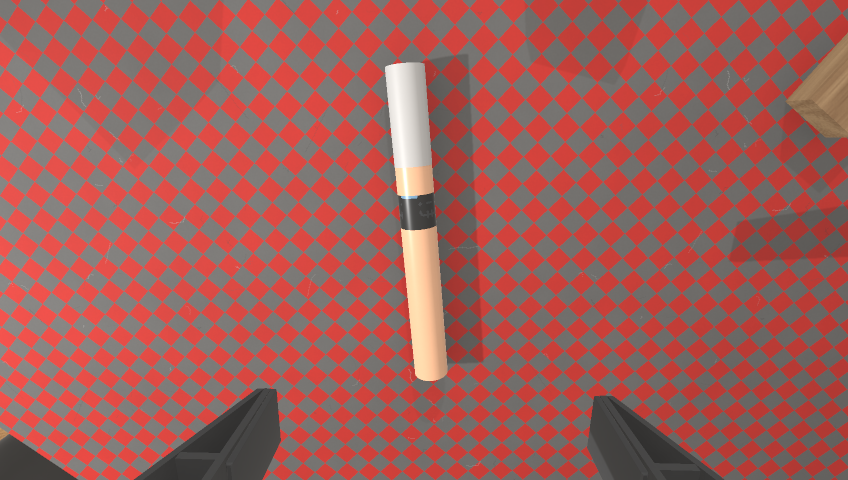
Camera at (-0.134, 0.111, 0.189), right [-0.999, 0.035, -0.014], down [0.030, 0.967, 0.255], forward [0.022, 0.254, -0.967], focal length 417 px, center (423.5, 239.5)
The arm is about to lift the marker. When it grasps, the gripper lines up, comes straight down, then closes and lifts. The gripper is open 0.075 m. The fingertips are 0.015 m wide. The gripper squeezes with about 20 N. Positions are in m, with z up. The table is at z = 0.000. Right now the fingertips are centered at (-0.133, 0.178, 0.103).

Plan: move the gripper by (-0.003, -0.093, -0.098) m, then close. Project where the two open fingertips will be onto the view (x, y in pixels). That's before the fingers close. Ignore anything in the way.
(342, 64) and (523, 66)

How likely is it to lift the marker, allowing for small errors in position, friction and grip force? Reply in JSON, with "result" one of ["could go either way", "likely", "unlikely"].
{"result": "likely"}

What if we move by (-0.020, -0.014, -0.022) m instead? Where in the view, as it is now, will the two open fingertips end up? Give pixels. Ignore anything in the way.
(371, 320) and (637, 325)

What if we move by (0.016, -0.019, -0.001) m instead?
(204, 342) and (524, 349)

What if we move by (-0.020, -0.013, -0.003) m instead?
(360, 357) and (675, 364)

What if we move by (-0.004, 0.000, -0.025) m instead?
(320, 359) and (570, 365)

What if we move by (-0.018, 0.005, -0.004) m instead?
(356, 421) and (655, 428)

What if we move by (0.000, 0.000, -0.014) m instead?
(297, 382) and (570, 387)
